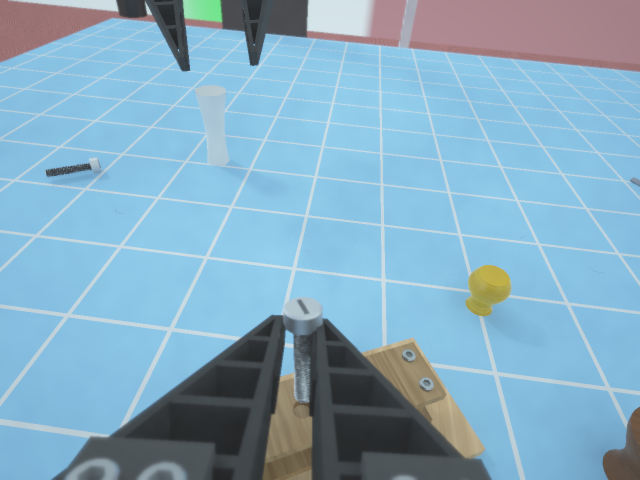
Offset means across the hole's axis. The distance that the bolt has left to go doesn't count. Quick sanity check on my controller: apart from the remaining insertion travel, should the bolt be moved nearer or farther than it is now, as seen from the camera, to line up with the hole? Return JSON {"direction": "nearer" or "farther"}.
{"direction": "farther"}
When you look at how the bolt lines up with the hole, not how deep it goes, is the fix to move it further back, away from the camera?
Yes
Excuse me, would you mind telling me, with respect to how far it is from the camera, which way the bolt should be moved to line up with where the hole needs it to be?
Farther from the camera
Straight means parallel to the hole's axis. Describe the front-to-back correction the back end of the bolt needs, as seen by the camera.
Leaning toward the camera
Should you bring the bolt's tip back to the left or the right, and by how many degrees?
The left, 4°
